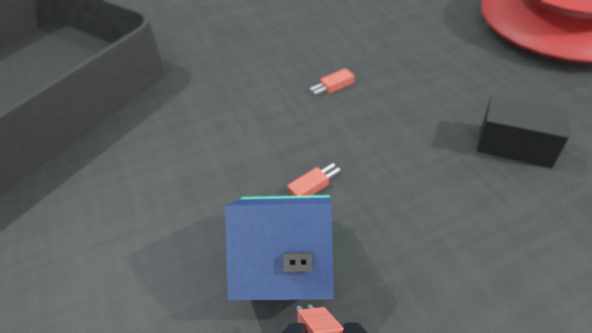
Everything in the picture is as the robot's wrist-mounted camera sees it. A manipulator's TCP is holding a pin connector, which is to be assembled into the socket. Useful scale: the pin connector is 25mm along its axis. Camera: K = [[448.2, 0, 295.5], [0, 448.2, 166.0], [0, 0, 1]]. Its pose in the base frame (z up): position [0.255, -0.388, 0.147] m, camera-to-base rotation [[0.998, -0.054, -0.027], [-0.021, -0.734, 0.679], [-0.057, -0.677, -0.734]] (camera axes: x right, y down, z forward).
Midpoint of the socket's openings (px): (297, 262)
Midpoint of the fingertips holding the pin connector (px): (324, 331)
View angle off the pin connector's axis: 24°
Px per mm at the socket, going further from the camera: 3.2
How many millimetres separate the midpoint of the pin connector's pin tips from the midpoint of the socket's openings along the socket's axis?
Hard to tell when looking along the axis: about 0 to 9 mm. A look from the side would help.
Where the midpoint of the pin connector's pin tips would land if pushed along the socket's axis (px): (304, 304)
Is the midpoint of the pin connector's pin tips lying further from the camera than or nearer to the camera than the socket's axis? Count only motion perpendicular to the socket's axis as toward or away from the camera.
Further
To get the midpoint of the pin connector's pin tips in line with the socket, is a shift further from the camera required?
No
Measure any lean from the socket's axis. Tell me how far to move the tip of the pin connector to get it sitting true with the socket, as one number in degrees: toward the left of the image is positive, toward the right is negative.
-17°
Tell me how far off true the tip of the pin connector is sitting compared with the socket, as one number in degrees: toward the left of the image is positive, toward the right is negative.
17°
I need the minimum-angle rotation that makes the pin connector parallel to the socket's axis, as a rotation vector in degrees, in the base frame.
[-2, -12, -12]
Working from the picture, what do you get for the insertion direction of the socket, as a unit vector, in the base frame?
[0.03, 0.68, -0.73]
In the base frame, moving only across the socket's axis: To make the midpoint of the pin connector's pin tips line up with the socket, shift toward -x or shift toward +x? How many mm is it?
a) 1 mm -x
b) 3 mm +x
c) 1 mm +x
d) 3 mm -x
a
